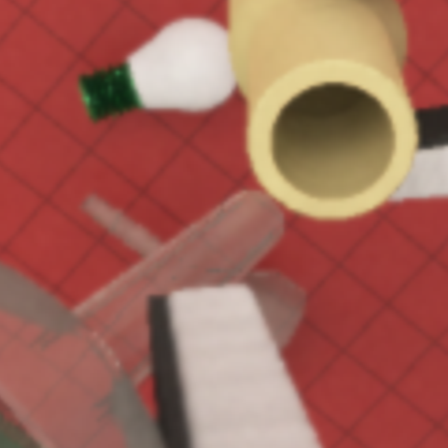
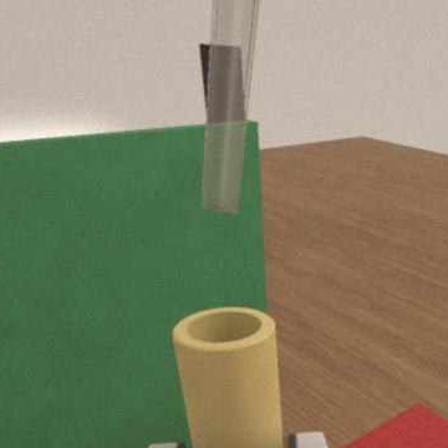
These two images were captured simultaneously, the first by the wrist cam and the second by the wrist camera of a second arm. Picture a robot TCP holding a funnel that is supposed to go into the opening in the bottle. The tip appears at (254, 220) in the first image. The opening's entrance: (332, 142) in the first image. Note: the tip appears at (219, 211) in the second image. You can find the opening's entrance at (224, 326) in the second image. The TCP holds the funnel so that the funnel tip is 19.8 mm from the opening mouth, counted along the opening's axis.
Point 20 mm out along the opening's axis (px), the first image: (343, 207)
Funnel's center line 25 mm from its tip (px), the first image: (162, 298)
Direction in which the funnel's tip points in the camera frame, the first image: [0.36, -0.23, 0.91]
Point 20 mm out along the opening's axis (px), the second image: (211, 222)
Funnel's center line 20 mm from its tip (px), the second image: (228, 98)
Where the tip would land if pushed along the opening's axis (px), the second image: (230, 307)
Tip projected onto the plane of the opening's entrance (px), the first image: (253, 155)

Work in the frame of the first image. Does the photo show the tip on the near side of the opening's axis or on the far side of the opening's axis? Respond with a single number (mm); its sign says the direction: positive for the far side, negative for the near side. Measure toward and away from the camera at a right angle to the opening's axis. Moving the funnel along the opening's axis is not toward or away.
0.8

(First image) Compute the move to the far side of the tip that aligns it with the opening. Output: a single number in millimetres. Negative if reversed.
-0.8

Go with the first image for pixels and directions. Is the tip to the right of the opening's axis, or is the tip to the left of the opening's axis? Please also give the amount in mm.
9.4 mm left

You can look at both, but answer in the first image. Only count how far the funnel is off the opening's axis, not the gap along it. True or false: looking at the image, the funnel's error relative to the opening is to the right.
False

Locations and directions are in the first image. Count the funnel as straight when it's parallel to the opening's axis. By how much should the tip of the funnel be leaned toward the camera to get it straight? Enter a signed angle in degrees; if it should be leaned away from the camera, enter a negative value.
7°

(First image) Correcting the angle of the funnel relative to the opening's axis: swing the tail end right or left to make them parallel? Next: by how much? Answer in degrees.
19° right

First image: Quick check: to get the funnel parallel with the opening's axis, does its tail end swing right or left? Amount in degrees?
19° right

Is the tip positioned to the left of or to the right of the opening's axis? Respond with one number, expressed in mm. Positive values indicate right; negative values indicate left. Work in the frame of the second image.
1.7
